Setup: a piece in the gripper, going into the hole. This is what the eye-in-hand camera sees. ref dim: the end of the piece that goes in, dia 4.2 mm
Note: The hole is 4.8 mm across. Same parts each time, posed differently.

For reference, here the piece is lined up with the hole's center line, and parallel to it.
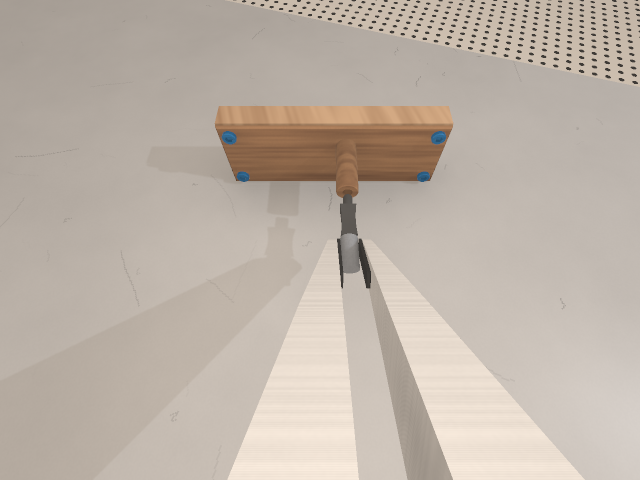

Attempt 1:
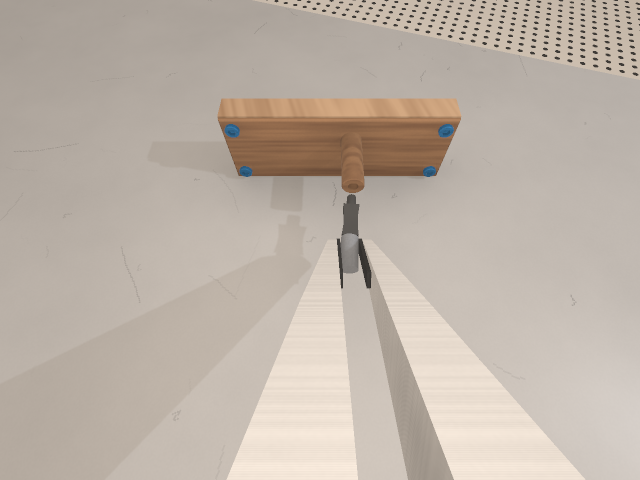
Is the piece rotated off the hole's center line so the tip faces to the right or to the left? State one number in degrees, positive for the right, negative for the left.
4
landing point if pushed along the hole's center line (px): [351, 192]

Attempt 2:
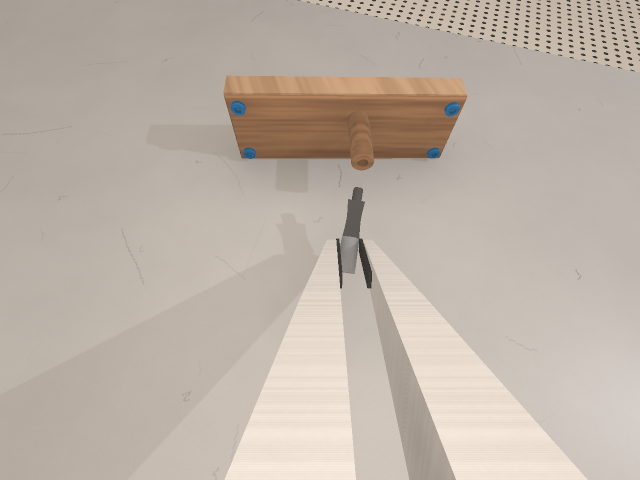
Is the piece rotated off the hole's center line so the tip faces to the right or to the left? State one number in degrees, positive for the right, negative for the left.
14
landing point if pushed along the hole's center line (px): [356, 164]

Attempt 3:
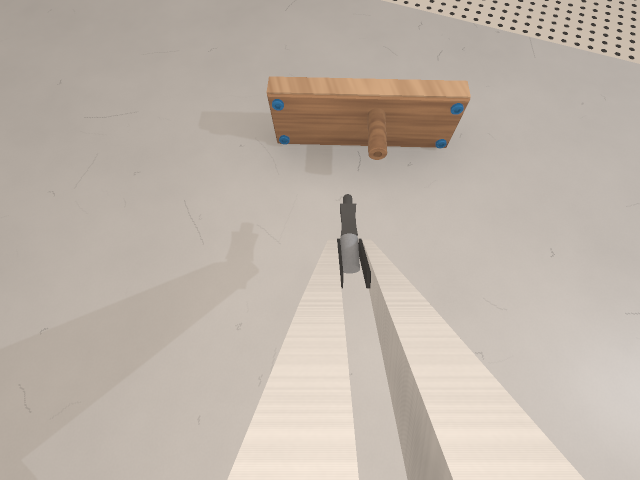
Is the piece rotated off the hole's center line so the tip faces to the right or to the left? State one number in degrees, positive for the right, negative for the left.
-2
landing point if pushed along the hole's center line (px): [348, 132]
